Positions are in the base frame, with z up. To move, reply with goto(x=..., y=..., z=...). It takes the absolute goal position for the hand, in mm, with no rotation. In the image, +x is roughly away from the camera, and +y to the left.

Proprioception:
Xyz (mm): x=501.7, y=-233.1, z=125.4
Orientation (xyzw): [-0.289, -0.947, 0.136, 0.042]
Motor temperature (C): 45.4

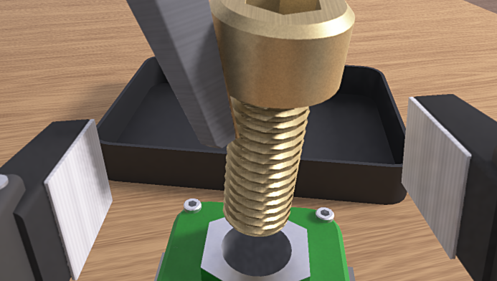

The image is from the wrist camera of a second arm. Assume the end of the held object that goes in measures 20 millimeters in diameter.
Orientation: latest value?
[-0.289, -0.947, 0.136, 0.042]
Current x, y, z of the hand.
x=501.7, y=-233.1, z=125.4
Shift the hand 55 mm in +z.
goto(x=501.7, y=-233.1, z=180.4)
